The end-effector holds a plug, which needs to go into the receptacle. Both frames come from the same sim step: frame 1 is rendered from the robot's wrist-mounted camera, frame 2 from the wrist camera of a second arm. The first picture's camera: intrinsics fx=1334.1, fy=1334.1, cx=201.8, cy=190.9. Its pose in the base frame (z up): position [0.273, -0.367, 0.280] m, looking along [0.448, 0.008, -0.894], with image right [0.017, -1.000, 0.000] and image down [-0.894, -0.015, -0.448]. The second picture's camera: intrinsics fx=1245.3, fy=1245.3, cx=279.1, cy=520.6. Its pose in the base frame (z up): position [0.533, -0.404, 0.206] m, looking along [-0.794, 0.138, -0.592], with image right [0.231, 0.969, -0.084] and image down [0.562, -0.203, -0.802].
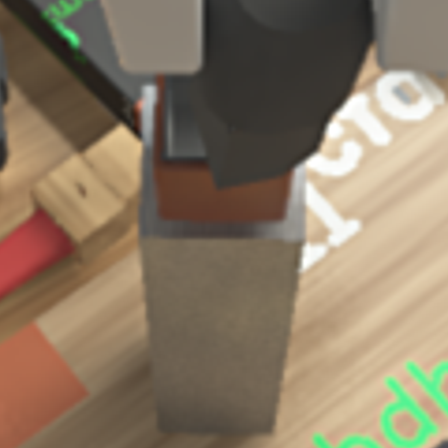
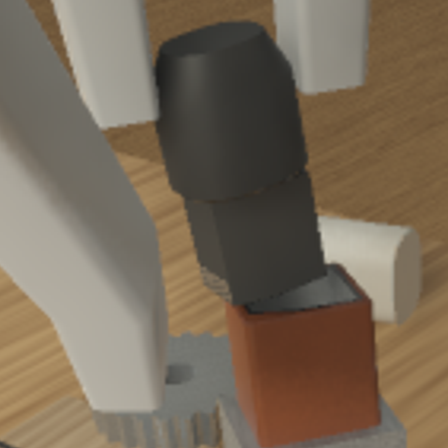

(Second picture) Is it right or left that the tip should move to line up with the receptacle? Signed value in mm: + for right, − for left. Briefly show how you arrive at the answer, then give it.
Tip at (261, 279), receptacle at (294, 291)
Gap along the axis ≈ 1.2 mm
Pushed straight in, it lands at (262, 286)
Its miss has a component of 31.6 px left
Scale that way ≈ 6.58 px/mm
Offset = 31.6 / 6.58 = 4.8 mm
Answer: 4.8

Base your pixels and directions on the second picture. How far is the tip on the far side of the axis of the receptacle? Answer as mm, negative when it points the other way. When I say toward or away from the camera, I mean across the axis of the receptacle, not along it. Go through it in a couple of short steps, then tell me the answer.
The second picture: tip at (261, 279), receptacle at (294, 291)
The first picture: tip at (254, 131), receptacle at (224, 105)
Let g be the gap along the axis, d the offset away from the second picture's camera, and s the offset to the right in the second picture
s ≈ -4.8 mm
In the second picture it looks 2.3 mm out along the axis: 0.94 g + 0.35 d = 2.3
In the first picture it looks -3.4 mm out along the axis: 0.42 g - 0.9 d + 0.15 s = -3.4
Solving: g = 1.1 mm, d = 3.5 mm
Answer: 3.5

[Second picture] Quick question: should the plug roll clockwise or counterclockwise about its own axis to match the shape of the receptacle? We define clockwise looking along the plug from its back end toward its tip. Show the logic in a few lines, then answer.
Across its tip, its midline runs from (218, 297) to (303, 261)
Matched to the receptacle, that would run from (214, 292) to (308, 266)
So it's rolled about 16° counterclockwise
Answer: Clockwise

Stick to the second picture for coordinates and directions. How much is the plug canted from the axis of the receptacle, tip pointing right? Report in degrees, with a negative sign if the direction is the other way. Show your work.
Tip at (261, 279)
30 mm back along its center line: (220, 83)
If it were straight, that would be at (237, 75)
The difference has a component of 17.4 px left
At about 7.16 px/mm, that's 17.4 / 7.16 = 2.4 mm
Its back end leans asin(2.4 / 30) = 5° that way, so its tip points right
Answer: 5

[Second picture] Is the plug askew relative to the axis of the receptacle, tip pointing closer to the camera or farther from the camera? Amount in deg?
5° farther

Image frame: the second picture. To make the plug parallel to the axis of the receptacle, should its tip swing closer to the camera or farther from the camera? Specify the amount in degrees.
5° closer
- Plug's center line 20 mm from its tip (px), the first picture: (276, 55)
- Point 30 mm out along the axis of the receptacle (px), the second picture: (273, 85)
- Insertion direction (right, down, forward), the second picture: [0.11, 0.85, 0.51]
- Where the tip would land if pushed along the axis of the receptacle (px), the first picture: (254, 134)

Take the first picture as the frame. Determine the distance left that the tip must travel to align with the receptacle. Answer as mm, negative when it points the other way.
4.3

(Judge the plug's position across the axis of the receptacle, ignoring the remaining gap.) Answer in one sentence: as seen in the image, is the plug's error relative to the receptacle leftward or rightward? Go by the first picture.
Its error is rightward.

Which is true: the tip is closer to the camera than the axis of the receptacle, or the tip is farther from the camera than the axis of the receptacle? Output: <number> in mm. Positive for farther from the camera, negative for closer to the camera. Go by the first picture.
-4.2

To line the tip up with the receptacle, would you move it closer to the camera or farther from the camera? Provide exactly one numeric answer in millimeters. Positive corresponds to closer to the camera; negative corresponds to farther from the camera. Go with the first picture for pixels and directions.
-4.2
